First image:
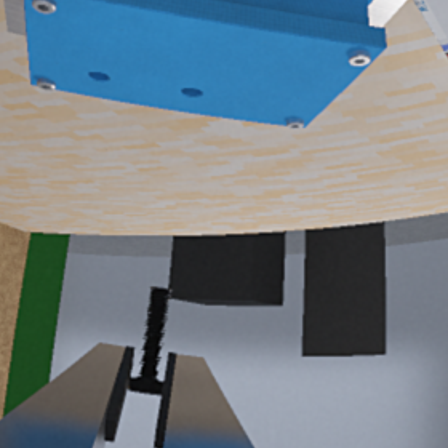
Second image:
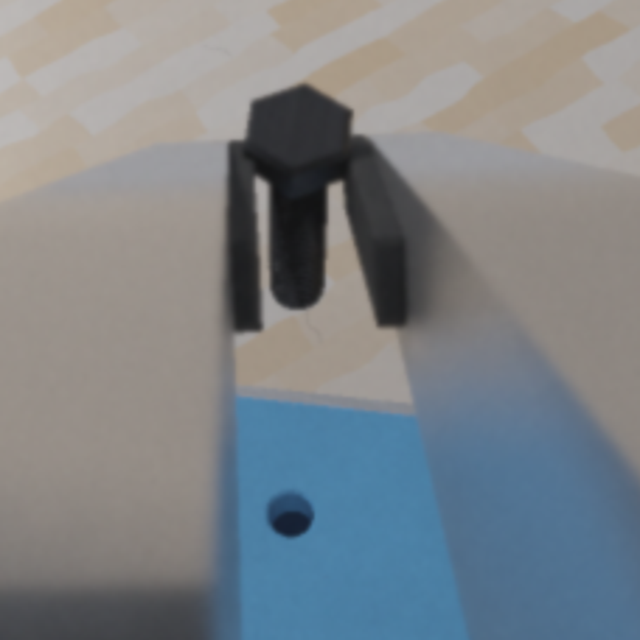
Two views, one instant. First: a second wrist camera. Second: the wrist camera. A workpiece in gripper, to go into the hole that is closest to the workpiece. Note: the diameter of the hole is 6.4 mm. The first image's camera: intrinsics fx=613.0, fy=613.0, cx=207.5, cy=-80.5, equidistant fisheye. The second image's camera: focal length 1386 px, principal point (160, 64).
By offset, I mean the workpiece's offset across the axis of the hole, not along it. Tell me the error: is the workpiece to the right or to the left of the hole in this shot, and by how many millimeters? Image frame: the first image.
To the left, 3.2 millimeters
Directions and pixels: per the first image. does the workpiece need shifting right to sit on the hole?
yes
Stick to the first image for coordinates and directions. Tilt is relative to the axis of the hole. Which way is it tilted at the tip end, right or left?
right
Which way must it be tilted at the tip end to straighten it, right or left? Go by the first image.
left
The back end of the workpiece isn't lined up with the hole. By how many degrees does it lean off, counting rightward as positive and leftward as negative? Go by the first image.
-2°
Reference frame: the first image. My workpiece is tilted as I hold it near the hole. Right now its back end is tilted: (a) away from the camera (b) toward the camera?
b
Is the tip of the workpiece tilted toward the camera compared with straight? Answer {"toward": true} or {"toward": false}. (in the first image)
{"toward": false}
